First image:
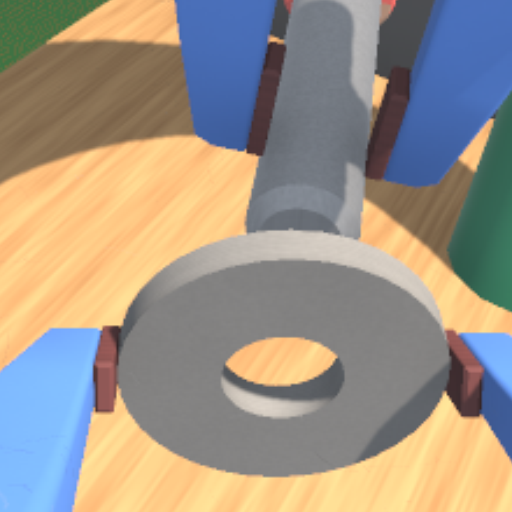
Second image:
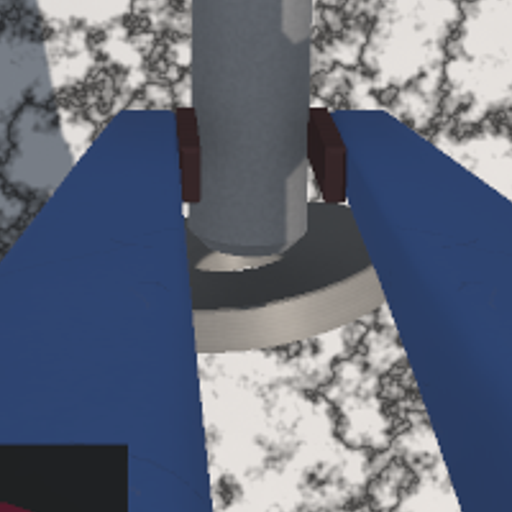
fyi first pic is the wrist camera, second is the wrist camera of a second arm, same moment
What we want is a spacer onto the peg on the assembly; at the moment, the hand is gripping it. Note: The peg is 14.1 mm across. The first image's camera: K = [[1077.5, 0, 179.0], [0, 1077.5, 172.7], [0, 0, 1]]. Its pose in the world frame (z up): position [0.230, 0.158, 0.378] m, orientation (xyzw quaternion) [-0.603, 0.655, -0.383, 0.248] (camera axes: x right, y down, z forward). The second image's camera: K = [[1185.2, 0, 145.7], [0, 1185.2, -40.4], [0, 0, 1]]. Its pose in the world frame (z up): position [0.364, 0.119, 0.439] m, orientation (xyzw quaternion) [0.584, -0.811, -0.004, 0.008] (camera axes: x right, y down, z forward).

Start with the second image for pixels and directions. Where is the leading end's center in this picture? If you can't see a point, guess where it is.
[241, 249]

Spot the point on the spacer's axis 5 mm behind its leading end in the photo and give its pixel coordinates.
[247, 286]

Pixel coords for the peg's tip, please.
[246, 243]

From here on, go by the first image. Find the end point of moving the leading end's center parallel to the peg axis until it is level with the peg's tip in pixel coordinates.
[284, 316]

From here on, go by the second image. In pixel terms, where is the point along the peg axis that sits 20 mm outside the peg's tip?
[243, 404]

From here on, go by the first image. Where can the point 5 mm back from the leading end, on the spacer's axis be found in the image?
[282, 378]

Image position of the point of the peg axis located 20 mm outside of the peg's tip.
[281, 364]

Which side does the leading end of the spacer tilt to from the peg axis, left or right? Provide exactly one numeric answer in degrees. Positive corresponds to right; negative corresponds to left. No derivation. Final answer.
-10

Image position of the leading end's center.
[280, 346]

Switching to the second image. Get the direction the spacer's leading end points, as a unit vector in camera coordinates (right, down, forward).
[-0.17, -0.98, -0.07]

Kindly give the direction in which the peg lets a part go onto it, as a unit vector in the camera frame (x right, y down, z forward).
[0.01, -1.00, -0.08]

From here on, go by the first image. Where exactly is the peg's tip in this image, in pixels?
[300, 240]

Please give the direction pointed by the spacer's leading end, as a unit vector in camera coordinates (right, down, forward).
[0.01, -0.63, 0.77]

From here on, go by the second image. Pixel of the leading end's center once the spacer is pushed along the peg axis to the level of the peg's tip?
[242, 210]

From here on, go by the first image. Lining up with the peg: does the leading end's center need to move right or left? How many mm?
0.5 mm right

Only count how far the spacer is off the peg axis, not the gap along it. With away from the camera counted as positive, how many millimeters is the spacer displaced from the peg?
13.4 mm
